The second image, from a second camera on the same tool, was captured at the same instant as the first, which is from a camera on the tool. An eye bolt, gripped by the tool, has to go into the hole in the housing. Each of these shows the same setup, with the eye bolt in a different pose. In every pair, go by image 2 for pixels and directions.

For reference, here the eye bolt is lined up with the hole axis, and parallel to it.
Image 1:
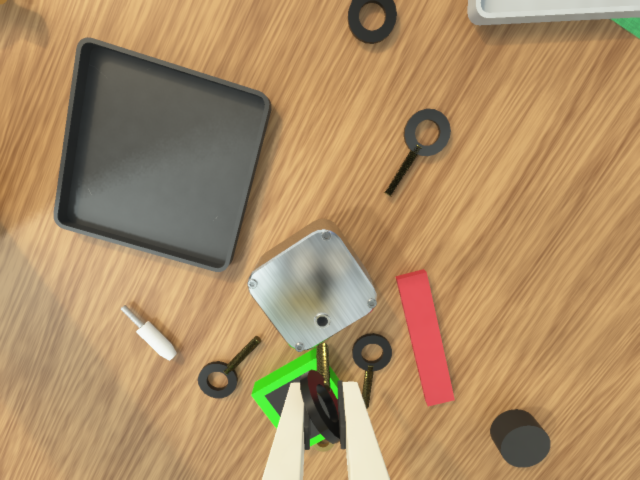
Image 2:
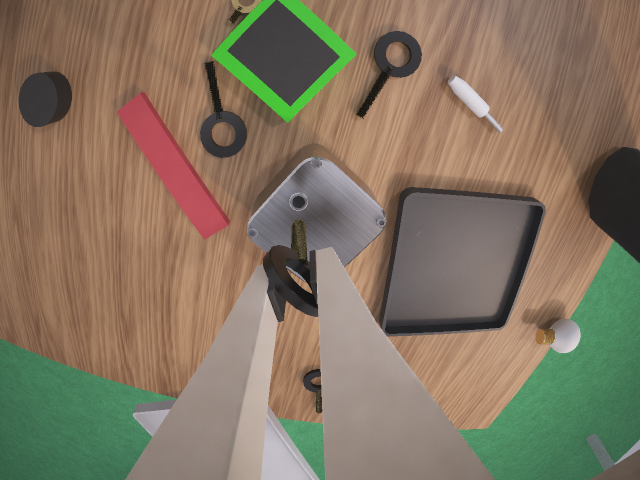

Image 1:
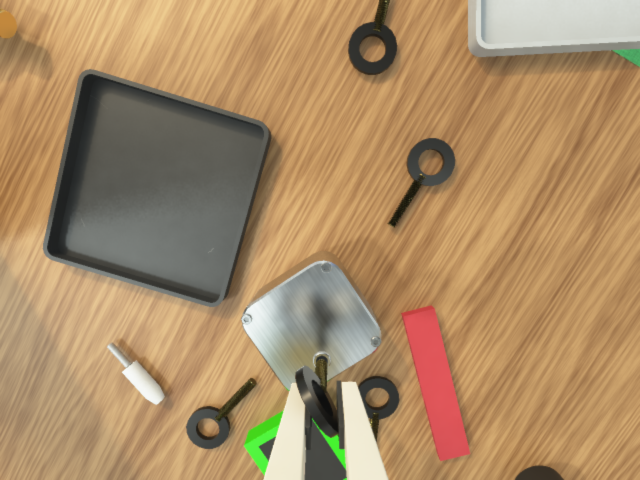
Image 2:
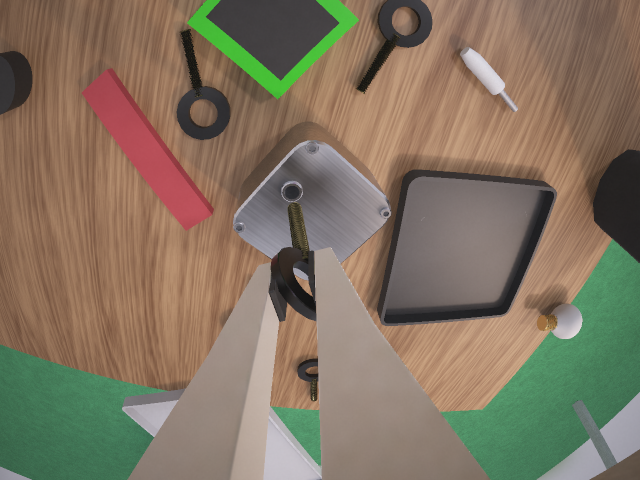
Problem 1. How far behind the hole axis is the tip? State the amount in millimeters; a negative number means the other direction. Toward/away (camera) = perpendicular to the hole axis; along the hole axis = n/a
3

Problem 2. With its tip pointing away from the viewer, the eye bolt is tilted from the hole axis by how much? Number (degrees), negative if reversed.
-7.8
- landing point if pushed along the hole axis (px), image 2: (293, 197)

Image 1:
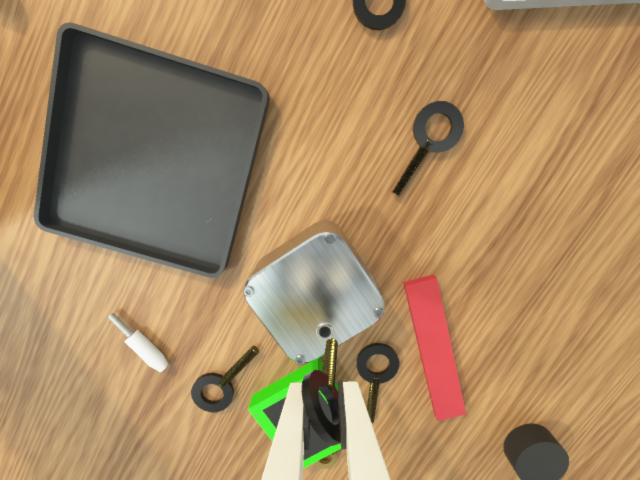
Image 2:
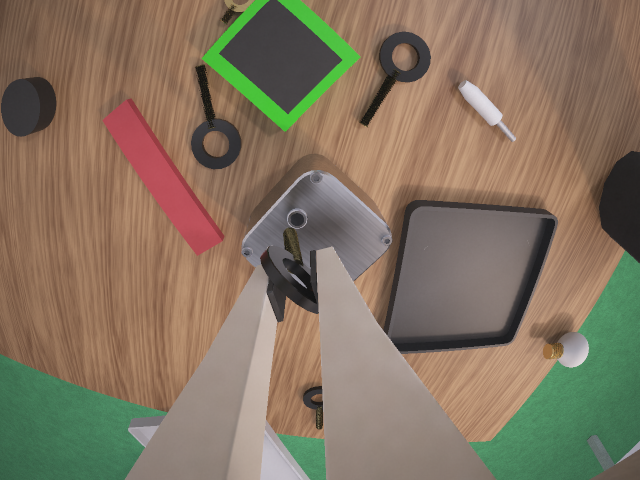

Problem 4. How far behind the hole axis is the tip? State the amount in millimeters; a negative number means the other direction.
1

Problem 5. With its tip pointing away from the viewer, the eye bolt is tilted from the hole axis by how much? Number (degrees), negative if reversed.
5.5
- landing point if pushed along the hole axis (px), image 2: (290, 222)

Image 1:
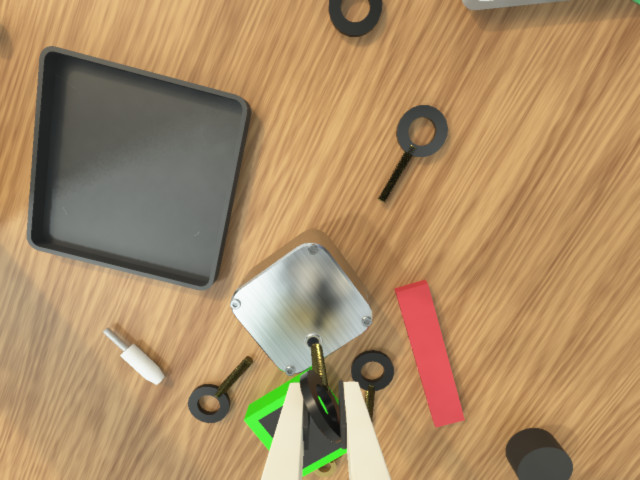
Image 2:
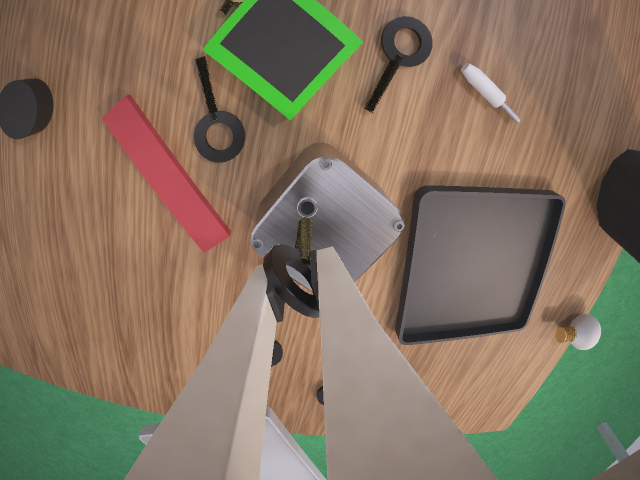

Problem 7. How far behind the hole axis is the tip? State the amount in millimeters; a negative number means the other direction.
3

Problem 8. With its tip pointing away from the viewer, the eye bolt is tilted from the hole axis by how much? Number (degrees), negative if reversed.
-1.4
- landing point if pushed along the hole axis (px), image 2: (304, 214)

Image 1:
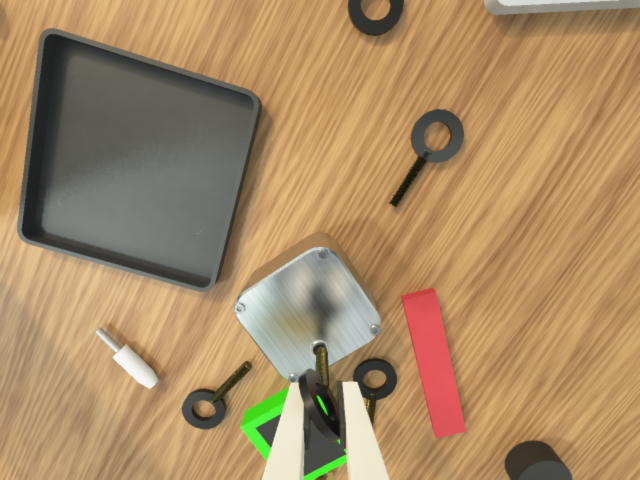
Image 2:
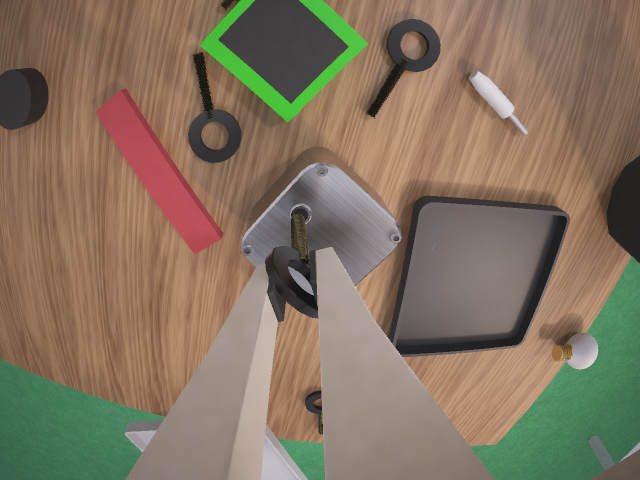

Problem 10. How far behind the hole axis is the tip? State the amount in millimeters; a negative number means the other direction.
1

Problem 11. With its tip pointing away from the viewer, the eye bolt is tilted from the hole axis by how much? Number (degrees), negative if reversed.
-4.2
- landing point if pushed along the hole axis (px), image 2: (297, 217)

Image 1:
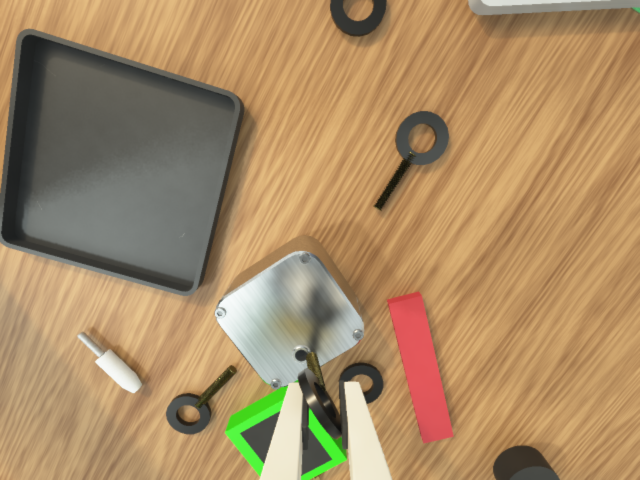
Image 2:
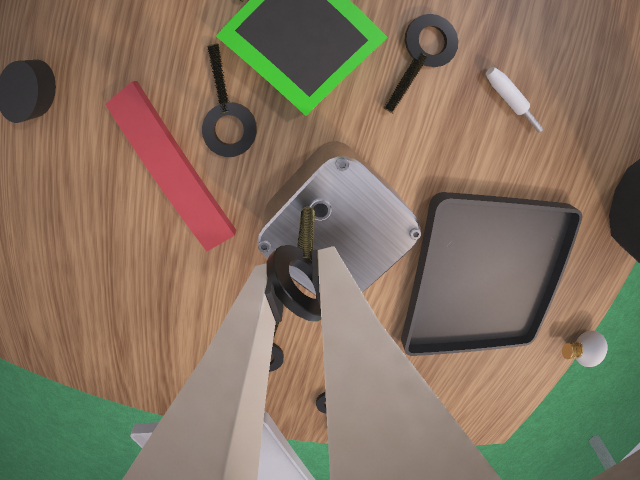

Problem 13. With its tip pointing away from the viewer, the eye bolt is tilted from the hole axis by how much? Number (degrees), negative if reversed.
-9.2
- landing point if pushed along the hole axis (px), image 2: (307, 211)
